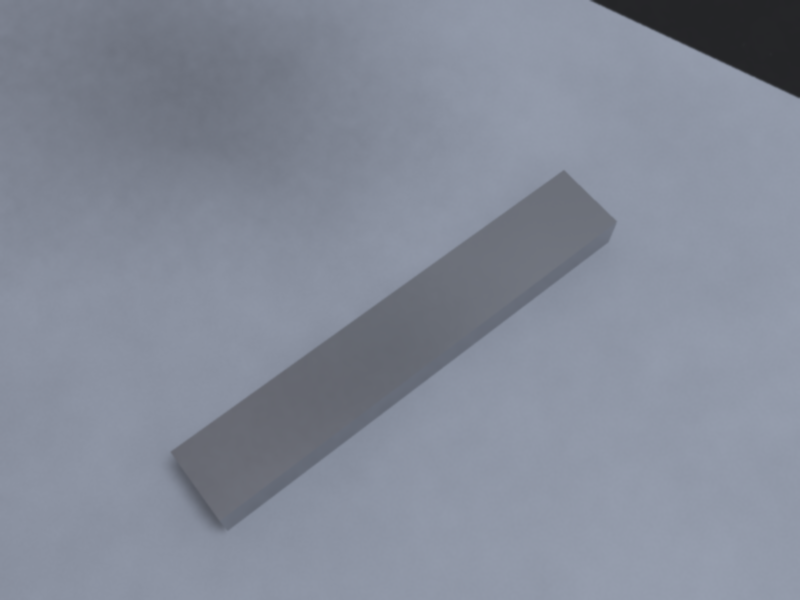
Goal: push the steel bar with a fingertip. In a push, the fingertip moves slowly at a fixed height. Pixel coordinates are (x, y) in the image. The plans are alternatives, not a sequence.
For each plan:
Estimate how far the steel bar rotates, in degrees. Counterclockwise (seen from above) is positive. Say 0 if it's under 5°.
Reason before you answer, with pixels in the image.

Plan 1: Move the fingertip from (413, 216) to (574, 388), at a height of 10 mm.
Center of mass: (406, 338)
Looking along the push, its line passes 32 mm left of the center of mass.
Pushing on the left turns it clockwise.
Answer: -41

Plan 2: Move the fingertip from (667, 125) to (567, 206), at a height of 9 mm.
Center of mass: (406, 338)
The line of the push goes through the center of mass.
That leaves almost no lever to turn it.
Answer: 0

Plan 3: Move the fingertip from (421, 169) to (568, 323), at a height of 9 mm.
Center of mass: (406, 338)
Looking along the push, its line passes 48 mm left of the center of mass.
Pushing on the left turns it clockwise.
Answer: -29

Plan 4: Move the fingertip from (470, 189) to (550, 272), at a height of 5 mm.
Center of mass: (406, 338)
Looking along the push, its line passes 58 mm left of the center of mass.
Pushing on the left turns it clockwise.
Answer: -18

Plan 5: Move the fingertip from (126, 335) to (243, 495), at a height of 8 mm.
Center of mass: (406, 338)
Looking along the push, its line passes 76 mm right of the center of mass.
Pushing on the right turns it counterclockwise.
Answer: 16

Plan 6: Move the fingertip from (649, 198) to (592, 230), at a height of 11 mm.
Center of mass: (406, 338)
The line of the push goes through the center of mass.
That leaves almost no lever to turn it.
Answer: 0

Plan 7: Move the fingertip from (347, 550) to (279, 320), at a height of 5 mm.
Center of mass: (406, 338)
Looking along the push, its line passes 41 mm left of the center of mass.
Pushing on the left turns it clockwise.
Answer: -33
